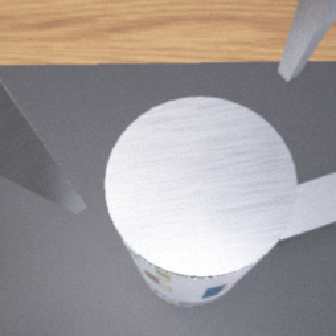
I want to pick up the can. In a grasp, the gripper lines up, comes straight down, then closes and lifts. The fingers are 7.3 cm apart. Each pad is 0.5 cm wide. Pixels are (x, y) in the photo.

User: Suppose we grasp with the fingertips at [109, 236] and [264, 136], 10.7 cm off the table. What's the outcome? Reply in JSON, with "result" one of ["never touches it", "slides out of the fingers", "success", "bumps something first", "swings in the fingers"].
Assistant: {"result": "success"}
